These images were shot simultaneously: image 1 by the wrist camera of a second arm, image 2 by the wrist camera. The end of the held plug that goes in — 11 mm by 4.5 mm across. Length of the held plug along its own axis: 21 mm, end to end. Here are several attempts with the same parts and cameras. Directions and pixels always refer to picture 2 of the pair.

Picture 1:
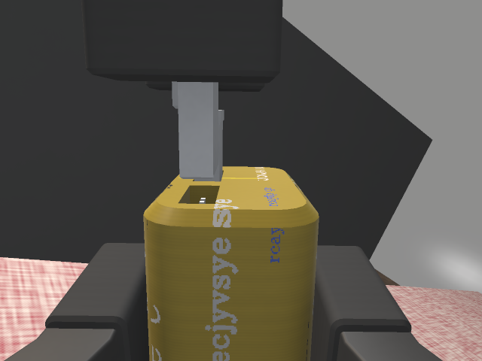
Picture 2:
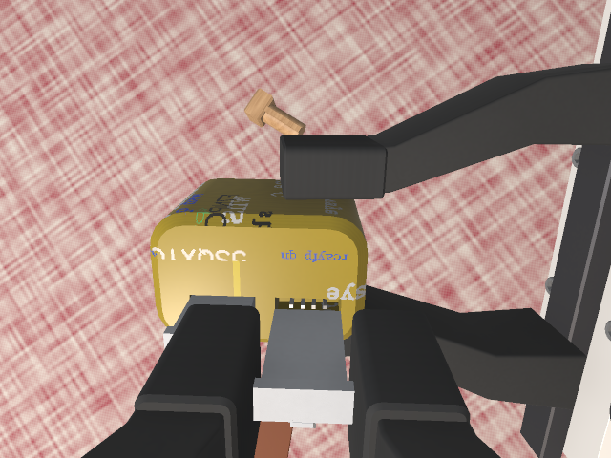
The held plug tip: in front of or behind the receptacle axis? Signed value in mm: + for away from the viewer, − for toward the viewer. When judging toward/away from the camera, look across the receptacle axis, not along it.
0
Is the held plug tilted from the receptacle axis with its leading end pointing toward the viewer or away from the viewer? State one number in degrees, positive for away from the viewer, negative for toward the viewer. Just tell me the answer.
0.0
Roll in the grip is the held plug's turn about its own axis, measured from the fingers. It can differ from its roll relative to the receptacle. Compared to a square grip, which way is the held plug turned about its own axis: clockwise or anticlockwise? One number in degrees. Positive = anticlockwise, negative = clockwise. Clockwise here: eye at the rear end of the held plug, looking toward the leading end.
0.0
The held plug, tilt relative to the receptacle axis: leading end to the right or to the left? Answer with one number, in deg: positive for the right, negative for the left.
0.0
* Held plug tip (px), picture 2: [307, 320]

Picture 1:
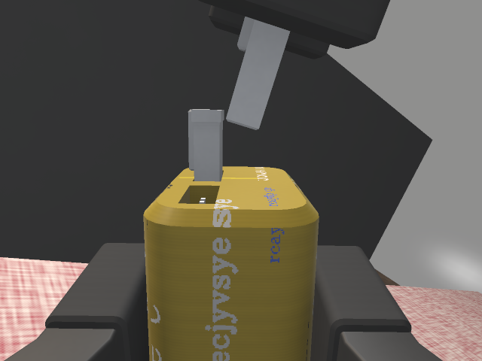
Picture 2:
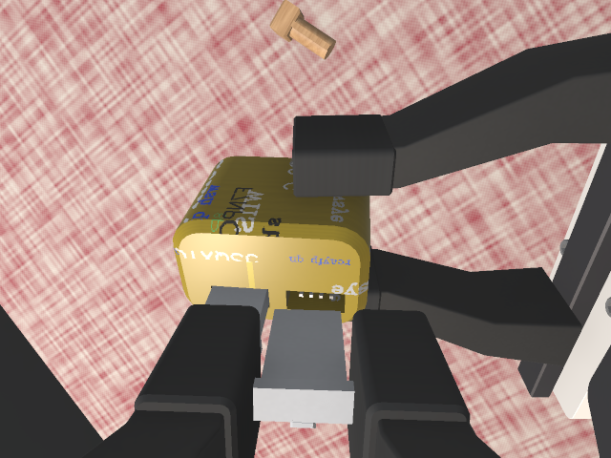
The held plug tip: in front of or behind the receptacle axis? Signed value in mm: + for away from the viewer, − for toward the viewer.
-6
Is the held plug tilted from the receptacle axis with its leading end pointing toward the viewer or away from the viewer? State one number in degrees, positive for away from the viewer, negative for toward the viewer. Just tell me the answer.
16.6
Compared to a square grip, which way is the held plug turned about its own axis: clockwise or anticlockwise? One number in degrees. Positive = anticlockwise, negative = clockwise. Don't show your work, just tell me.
0.0
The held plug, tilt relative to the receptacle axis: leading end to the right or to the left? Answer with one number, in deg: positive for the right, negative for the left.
-3.1
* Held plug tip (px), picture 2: [307, 320]

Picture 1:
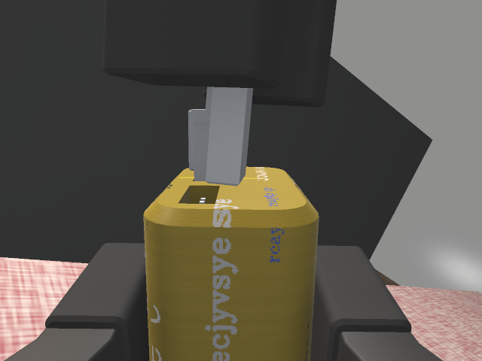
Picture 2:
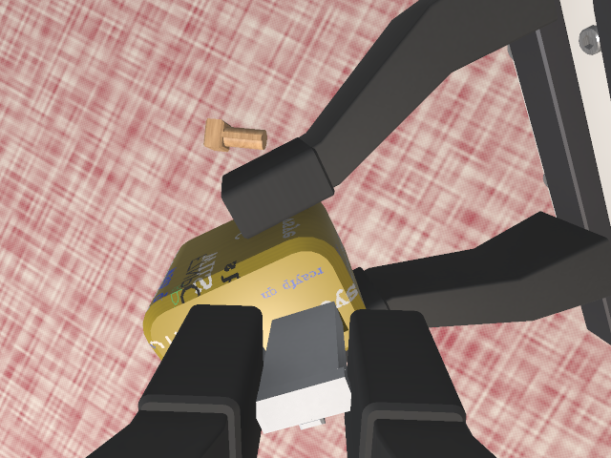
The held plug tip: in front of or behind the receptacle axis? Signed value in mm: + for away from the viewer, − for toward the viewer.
-4
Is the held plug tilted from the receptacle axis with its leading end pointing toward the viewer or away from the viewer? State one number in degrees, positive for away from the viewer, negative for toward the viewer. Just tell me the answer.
2.7
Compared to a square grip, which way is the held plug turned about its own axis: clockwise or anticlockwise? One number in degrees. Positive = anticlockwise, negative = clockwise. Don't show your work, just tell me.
20.8
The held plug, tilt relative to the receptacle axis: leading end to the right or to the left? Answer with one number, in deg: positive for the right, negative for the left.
4.7
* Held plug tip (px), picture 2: [307, 320]

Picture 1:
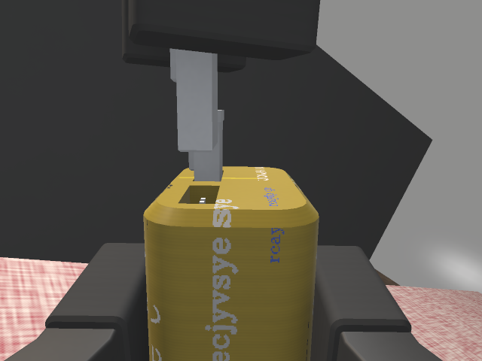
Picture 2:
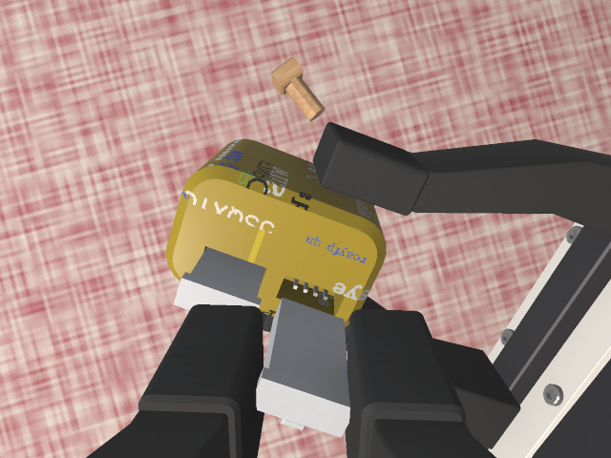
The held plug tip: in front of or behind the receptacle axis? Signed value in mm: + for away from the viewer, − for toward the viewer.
0
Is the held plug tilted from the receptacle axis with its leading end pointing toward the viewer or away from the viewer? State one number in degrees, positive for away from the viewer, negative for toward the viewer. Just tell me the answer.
-0.1
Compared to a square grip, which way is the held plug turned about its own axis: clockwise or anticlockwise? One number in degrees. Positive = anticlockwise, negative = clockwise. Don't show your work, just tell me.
-19.8
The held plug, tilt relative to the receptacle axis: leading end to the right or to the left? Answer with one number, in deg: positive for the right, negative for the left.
0.0
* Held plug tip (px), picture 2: [308, 318]

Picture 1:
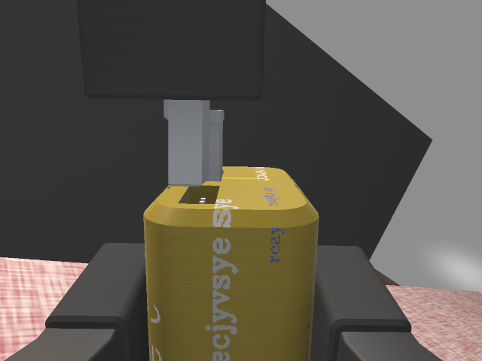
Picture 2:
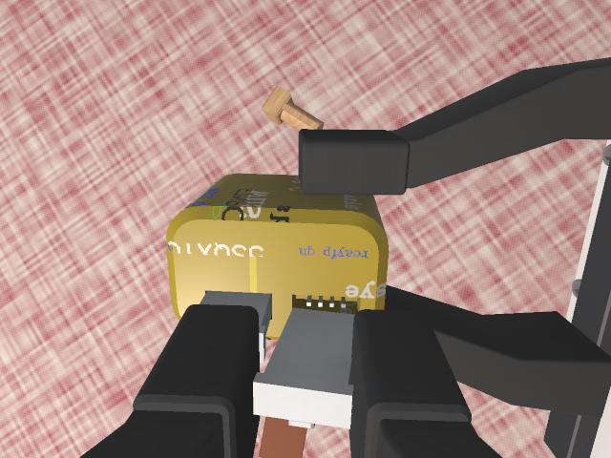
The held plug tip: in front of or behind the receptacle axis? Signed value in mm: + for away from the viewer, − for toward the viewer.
2
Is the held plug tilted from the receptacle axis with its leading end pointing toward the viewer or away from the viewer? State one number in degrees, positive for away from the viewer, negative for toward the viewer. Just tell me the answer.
0.2
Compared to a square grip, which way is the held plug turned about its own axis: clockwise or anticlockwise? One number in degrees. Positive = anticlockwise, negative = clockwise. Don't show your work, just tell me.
0.0
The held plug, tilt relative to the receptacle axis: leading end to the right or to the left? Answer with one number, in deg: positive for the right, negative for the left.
7.0
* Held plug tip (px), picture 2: [325, 322]

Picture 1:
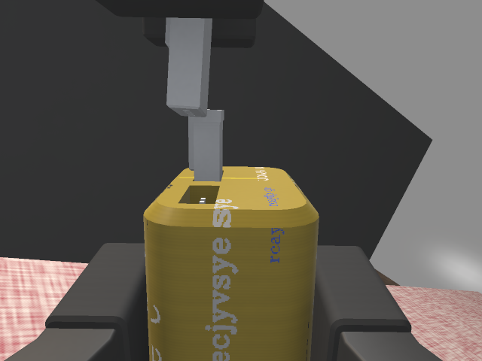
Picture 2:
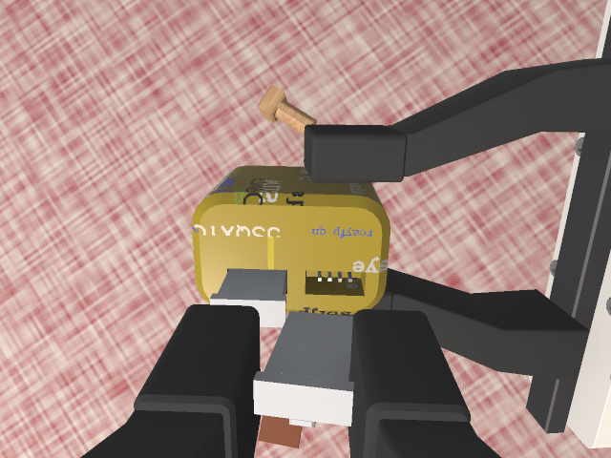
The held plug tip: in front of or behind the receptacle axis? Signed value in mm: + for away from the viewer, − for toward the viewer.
2
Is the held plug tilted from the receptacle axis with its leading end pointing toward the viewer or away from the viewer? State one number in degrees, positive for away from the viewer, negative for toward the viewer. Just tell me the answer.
3.4
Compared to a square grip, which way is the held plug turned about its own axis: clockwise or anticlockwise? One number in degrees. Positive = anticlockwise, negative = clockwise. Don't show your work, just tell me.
-0.2
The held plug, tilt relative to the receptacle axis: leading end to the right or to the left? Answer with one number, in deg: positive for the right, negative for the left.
7.2
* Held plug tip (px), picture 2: [322, 325]
